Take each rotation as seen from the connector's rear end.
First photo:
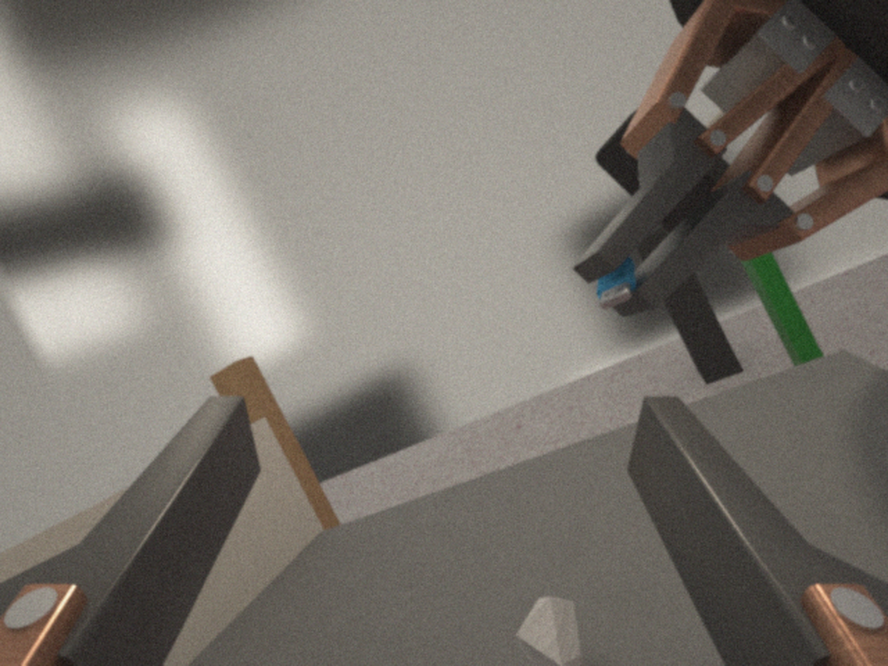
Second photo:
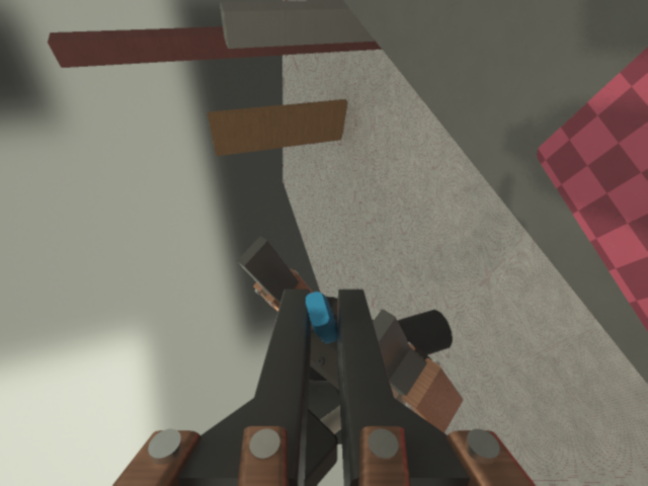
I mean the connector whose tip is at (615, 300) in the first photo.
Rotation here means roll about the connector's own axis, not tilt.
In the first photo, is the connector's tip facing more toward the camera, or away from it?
toward
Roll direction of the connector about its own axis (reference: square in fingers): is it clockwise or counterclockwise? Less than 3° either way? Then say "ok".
counterclockwise
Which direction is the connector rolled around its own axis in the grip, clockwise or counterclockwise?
counterclockwise
